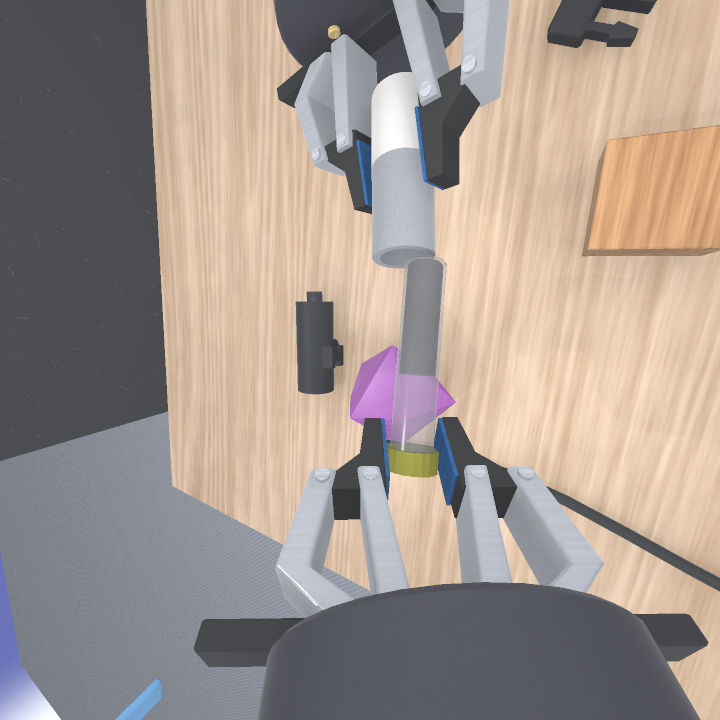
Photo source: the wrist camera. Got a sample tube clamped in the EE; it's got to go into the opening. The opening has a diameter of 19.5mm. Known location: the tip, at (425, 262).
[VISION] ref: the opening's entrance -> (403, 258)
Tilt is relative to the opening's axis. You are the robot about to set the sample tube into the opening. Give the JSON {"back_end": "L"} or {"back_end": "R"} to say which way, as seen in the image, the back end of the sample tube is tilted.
{"back_end": "L"}
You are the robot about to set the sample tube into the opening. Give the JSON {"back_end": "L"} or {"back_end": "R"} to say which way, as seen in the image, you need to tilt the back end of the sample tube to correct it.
{"back_end": "R"}
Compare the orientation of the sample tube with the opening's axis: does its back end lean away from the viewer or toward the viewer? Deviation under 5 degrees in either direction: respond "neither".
neither
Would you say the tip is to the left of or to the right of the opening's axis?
Right
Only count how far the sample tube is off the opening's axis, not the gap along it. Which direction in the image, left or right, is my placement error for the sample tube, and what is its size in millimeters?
Right, 9.1 mm
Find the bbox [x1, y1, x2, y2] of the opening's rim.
[379, 248, 427, 266]
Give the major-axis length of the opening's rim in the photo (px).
48 px
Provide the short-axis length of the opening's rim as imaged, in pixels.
17 px
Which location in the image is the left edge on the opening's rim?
(379, 259)
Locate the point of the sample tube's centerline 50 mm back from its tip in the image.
(416, 384)
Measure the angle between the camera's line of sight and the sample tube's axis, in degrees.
69 degrees
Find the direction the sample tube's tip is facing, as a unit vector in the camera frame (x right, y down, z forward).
[0.09, -0.99, 0.08]
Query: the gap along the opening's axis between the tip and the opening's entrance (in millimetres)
2.1 mm
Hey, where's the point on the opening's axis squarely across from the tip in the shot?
(403, 263)
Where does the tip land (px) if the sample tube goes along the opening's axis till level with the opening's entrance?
(425, 257)
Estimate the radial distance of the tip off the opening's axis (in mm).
9.2 mm
